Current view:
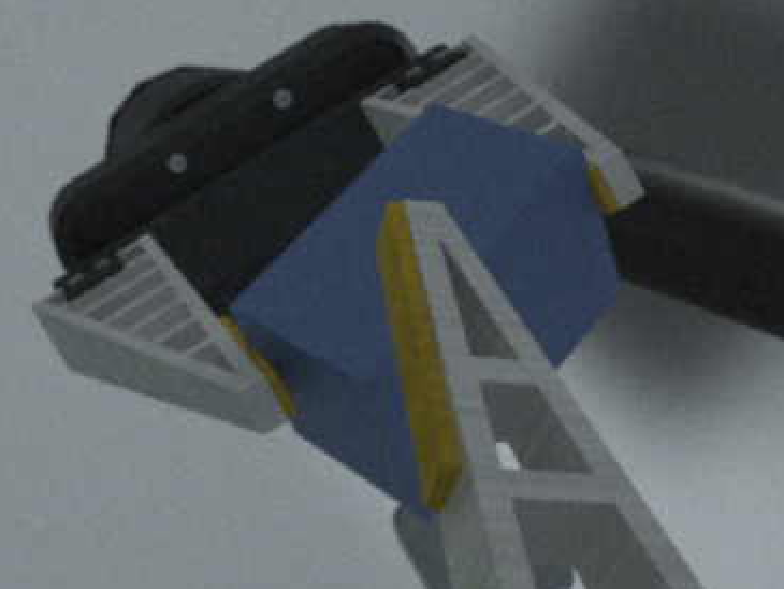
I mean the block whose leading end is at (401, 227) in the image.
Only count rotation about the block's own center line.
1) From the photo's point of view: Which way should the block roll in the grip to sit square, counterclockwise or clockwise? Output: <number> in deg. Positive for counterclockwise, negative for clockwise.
-18
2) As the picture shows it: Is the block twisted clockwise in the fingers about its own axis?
no
